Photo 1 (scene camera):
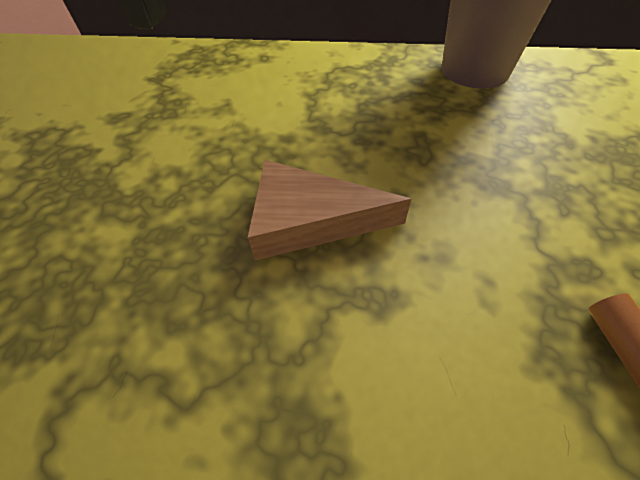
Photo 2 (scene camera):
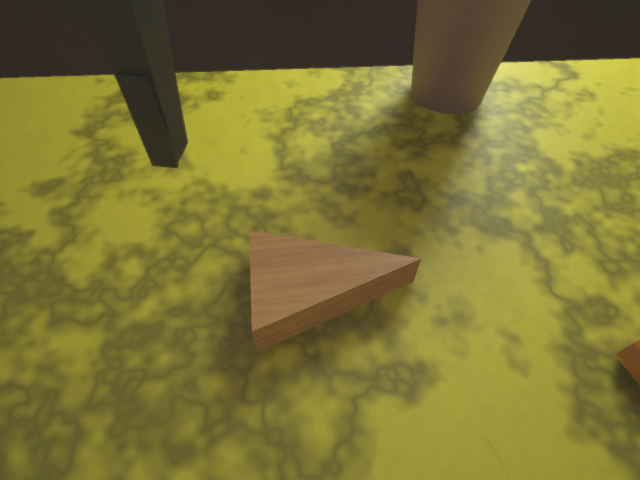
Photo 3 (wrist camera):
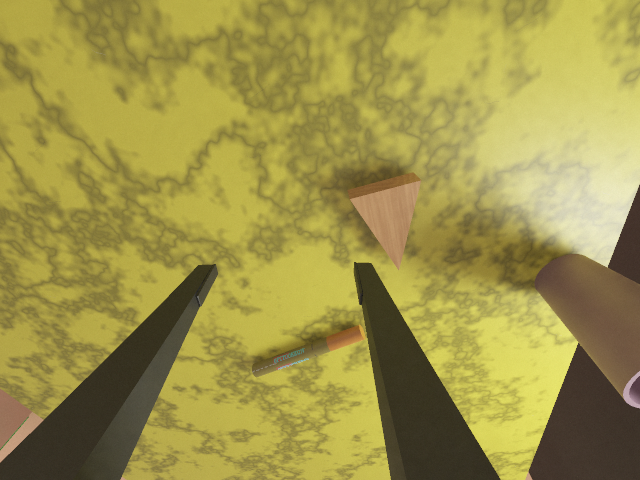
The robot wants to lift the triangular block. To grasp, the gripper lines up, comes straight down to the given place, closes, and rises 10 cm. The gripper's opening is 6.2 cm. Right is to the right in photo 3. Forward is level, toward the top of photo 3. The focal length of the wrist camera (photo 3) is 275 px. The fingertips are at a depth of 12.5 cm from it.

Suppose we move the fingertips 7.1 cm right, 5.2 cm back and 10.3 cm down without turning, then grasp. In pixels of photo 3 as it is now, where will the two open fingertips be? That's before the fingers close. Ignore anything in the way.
(347, 245) and (418, 244)

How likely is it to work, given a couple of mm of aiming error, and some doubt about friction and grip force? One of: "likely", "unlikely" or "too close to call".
likely

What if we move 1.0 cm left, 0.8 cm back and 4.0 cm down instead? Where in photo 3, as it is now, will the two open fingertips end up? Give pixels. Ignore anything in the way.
(223, 239) and (327, 238)

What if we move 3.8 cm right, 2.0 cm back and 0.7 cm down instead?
(302, 292) and (424, 290)

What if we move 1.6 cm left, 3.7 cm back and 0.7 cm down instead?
(204, 315) and (318, 313)

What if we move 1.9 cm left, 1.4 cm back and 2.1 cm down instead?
(200, 266) and (314, 265)
